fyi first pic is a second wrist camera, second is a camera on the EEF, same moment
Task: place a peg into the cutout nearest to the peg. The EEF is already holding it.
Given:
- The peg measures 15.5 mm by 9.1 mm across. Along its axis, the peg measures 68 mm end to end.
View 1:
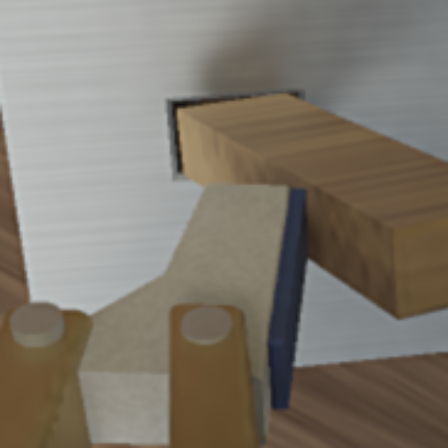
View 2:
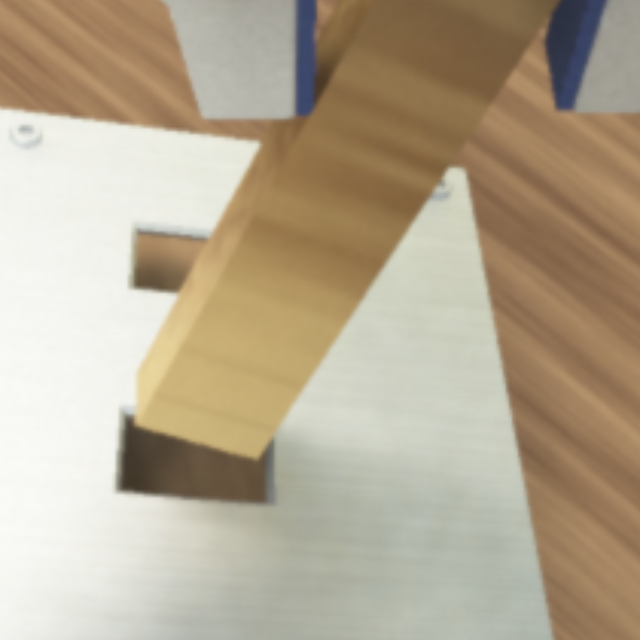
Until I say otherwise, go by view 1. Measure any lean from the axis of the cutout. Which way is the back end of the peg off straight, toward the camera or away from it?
Toward the camera, by 11°.
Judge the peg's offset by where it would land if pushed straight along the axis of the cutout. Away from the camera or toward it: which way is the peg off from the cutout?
toward
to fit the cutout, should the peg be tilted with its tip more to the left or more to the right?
right
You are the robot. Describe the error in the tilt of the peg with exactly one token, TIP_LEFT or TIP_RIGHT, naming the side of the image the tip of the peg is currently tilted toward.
TIP_LEFT
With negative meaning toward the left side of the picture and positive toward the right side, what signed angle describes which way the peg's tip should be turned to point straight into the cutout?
+17°
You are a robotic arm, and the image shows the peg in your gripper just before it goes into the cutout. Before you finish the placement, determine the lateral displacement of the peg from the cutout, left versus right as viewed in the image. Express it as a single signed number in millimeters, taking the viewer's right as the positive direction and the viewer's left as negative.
-0.7 mm
